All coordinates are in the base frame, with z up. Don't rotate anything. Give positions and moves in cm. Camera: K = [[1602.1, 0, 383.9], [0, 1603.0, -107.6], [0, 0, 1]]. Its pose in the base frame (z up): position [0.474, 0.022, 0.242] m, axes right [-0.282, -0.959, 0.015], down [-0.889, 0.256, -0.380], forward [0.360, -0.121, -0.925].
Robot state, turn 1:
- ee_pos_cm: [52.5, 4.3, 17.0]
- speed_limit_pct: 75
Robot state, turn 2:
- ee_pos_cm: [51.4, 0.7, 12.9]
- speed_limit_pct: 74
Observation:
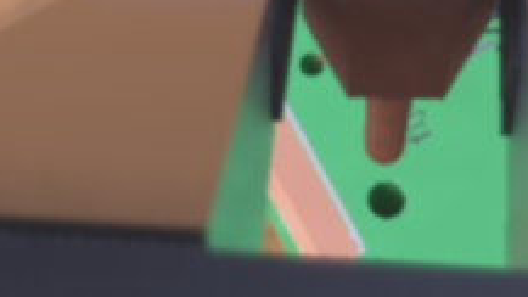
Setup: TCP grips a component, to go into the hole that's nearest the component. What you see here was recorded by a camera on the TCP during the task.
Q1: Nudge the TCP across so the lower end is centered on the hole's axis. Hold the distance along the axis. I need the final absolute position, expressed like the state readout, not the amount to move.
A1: [51.6, 0.6, 12.9]
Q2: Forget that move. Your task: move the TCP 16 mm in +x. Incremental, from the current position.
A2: [1.6, 0.0, 0.0]
